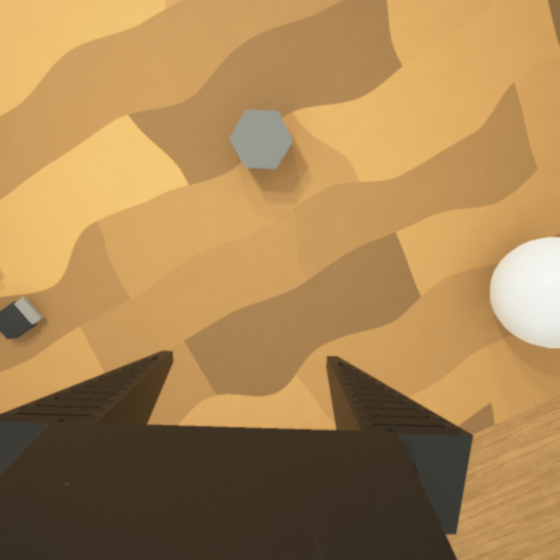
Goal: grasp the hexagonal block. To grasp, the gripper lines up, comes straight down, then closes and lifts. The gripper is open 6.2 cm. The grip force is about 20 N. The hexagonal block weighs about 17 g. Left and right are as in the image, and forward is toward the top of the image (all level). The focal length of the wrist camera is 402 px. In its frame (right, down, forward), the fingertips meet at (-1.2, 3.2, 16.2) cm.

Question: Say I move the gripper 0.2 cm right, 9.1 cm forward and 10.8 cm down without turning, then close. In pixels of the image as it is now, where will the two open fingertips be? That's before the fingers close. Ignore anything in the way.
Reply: (212, 143) and (313, 147)

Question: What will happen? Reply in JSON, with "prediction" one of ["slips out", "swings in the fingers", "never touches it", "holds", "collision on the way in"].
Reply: {"prediction": "holds"}
